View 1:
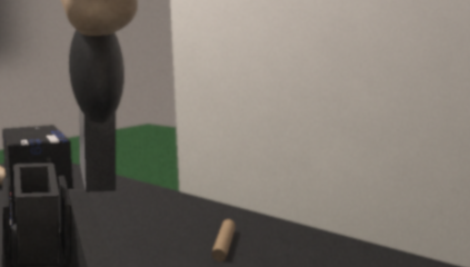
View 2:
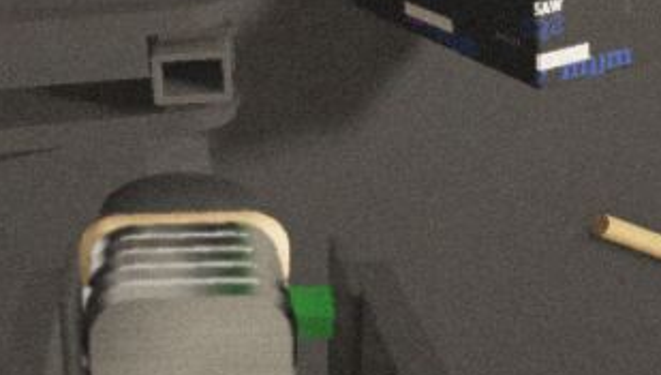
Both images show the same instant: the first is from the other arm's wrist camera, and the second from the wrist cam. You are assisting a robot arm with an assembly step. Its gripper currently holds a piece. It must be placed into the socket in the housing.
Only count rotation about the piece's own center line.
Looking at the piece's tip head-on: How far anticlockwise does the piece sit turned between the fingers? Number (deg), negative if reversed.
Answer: 0
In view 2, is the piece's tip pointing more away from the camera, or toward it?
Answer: away
